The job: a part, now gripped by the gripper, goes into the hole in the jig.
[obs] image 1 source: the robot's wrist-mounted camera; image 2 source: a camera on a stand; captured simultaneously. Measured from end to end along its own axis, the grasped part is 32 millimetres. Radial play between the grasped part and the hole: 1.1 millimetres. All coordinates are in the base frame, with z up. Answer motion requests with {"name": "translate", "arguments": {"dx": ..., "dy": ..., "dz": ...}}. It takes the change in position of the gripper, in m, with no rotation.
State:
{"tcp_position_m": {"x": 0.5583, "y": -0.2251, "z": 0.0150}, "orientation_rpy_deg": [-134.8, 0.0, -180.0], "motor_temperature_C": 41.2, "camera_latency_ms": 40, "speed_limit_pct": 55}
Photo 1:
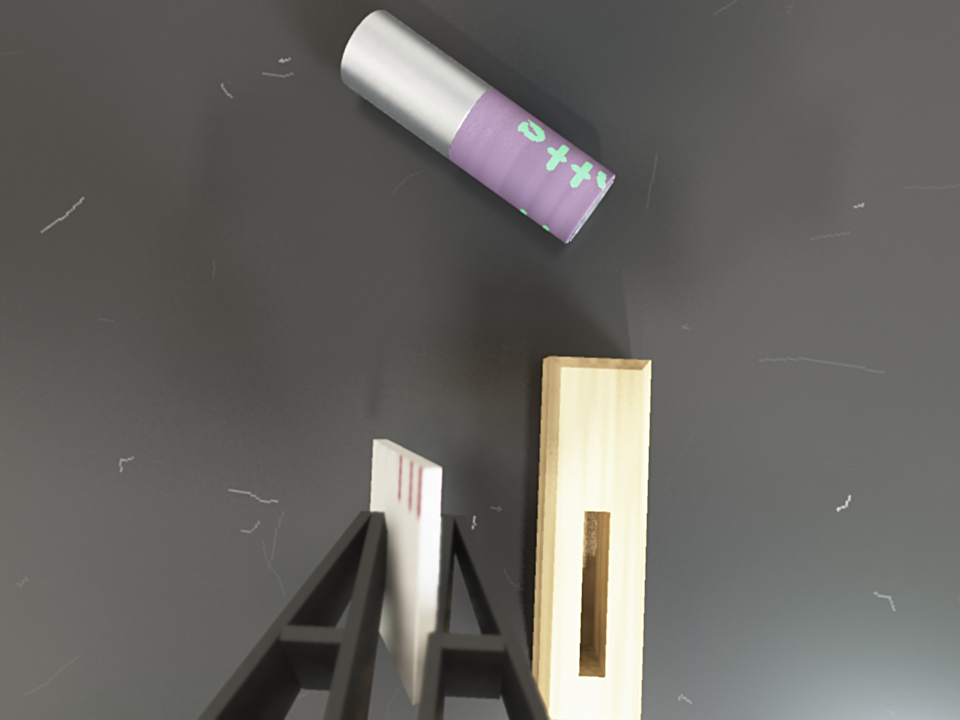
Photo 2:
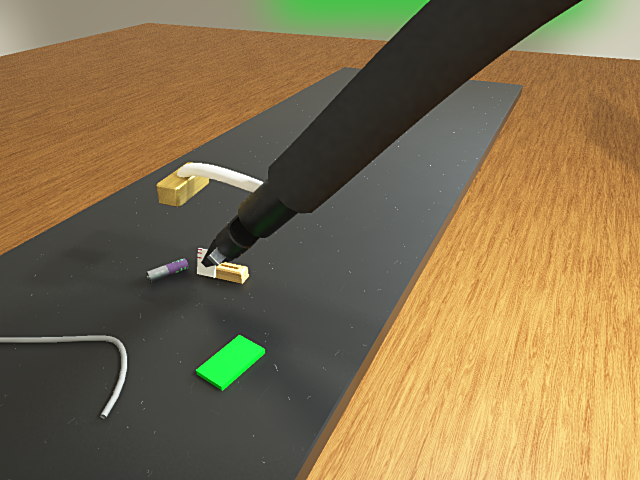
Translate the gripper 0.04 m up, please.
{"name": "translate", "arguments": {"dx": 0.0000, "dy": 0.0000, "dz": 0.0400}}
